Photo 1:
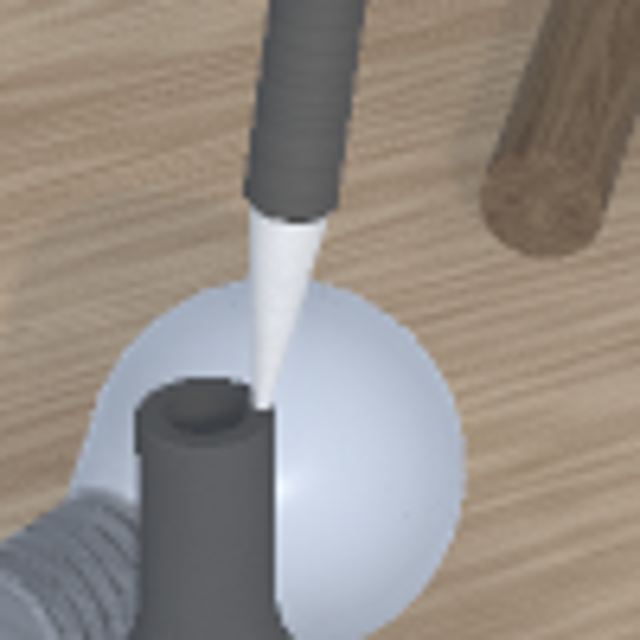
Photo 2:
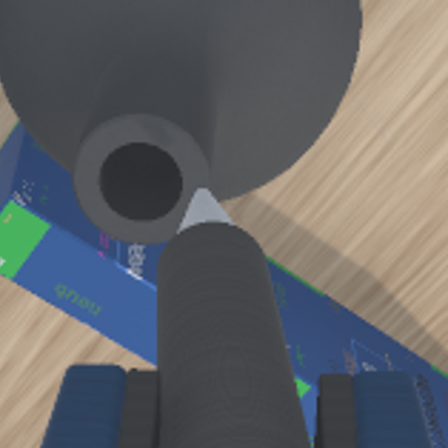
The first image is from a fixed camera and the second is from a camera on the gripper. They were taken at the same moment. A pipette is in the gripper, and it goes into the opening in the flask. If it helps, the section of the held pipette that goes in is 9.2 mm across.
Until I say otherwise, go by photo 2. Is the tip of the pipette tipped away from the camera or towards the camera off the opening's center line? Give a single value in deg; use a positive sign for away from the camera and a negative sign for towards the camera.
8

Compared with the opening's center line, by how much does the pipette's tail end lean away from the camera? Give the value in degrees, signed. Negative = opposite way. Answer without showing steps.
-8

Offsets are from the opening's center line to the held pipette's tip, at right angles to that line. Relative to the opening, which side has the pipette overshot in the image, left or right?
Right

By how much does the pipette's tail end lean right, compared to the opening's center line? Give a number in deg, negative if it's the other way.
3
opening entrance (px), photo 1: (205, 411)
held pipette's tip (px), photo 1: (261, 406)
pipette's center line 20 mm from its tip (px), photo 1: (283, 248)
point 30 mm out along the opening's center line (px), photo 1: (202, 183)
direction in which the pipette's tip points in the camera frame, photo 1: [-0.14, 0.92, 0.37]
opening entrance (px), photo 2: (140, 182)
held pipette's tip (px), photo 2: (202, 195)
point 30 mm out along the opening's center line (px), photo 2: (114, 307)
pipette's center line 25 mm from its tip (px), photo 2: (211, 271)
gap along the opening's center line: 2.8 mm
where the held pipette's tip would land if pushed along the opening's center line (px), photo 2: (203, 186)
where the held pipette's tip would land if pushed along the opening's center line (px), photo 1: (261, 426)

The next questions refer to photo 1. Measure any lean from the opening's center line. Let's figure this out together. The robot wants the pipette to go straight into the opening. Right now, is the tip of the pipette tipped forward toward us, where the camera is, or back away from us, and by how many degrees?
Forward toward us, 4 degrees.

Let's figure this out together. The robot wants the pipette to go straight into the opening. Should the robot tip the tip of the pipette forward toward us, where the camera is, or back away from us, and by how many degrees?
Back away from us, 4 degrees.

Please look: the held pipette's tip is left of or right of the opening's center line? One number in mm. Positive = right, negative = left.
6.4

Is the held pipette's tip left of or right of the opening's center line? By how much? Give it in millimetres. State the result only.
6.4 mm right
